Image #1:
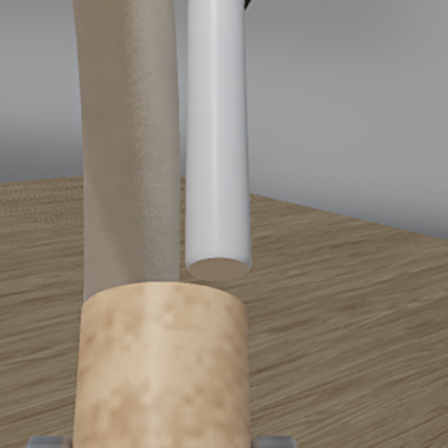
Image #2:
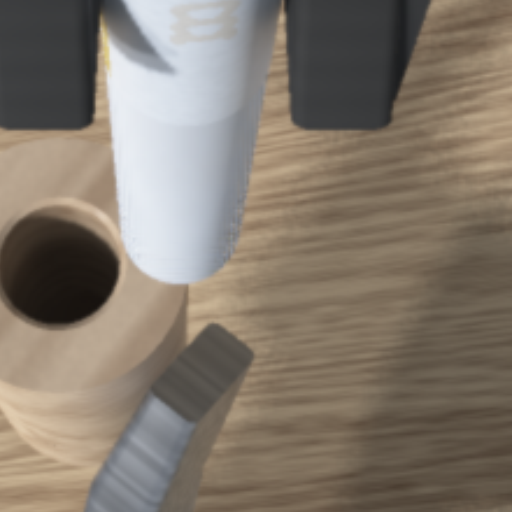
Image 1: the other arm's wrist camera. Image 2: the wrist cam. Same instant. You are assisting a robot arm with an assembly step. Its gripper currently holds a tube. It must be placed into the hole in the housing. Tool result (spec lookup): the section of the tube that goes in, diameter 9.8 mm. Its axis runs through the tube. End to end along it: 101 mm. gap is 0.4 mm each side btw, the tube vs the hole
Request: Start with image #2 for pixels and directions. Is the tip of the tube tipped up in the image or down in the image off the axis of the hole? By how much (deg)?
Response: 0 degrees

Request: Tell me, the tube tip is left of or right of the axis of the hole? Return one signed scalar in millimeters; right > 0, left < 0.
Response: +10

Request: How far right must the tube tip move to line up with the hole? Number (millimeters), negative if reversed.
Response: -10

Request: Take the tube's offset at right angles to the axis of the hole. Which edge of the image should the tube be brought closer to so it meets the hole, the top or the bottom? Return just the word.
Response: bottom

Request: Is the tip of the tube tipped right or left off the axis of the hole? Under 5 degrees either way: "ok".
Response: ok

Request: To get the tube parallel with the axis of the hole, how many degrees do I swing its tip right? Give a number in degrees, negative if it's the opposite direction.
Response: +1
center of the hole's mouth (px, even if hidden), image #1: [164, 313]
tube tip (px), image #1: [218, 269]
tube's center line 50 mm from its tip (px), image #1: [216, 2]
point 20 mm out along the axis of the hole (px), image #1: [166, 182]
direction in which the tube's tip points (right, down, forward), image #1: [0.00, 0.84, -0.55]
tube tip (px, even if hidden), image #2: [180, 227]
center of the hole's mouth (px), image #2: [58, 263]
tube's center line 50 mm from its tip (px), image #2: [188, 43]
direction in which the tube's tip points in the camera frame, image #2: [-0.03, 0.28, 0.96]
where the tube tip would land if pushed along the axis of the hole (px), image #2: [180, 250]
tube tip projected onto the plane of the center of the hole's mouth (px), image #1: [219, 331]
